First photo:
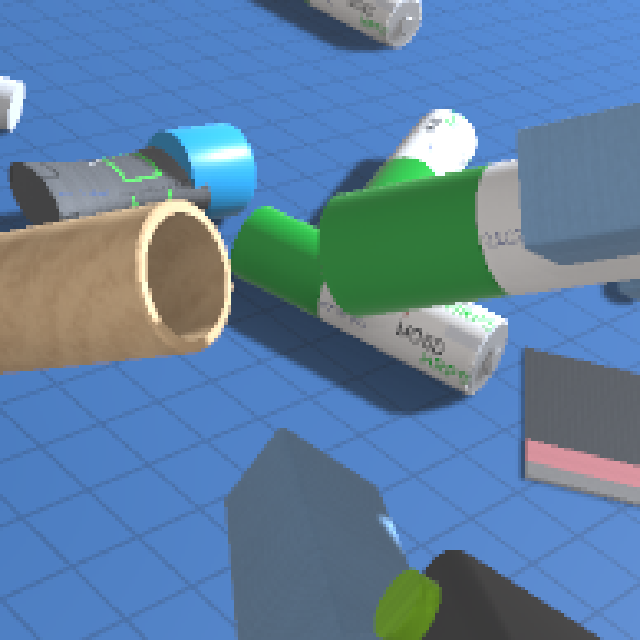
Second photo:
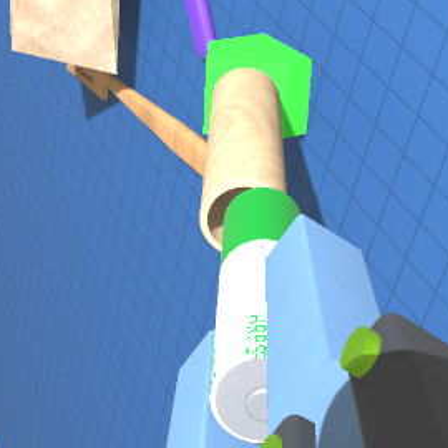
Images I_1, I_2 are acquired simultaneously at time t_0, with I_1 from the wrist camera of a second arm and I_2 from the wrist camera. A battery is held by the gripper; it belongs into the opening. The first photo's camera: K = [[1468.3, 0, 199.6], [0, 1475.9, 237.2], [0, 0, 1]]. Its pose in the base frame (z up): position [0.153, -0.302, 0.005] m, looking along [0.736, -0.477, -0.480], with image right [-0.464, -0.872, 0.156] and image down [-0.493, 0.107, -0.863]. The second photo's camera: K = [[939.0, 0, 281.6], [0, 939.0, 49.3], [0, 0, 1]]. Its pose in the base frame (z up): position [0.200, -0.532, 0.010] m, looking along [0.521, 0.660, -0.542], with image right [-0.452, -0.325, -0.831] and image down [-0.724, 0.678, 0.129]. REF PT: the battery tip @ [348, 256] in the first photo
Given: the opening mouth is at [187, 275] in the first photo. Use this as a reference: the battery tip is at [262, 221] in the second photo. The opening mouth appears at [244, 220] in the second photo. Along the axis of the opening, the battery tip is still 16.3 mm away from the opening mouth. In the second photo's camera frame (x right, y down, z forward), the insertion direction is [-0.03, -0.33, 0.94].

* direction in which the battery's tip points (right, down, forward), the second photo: [-0.02, -0.29, 0.96]
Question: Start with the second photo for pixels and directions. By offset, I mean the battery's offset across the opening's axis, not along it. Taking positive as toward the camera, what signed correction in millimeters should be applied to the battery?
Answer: -8.8 mm
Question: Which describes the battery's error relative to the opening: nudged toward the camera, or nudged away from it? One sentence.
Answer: It's nudged toward the camera.
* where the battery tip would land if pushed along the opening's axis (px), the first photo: [235, 273]
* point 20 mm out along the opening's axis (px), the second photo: [243, 275]
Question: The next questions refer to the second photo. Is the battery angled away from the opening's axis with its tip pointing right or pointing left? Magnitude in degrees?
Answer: 0°
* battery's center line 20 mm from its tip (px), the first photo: [508, 228]
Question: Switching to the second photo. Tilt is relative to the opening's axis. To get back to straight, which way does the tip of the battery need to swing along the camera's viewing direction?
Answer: Toward the camera
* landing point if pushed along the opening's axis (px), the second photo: [261, 180]
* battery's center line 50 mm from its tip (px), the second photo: [264, 400]
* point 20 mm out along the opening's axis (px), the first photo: [331, 254]
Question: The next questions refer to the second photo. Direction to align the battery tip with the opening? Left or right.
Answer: left
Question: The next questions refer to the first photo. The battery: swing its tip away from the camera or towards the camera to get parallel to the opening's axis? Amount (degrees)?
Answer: away, 2°
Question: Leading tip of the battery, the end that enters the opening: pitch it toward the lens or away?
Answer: Away
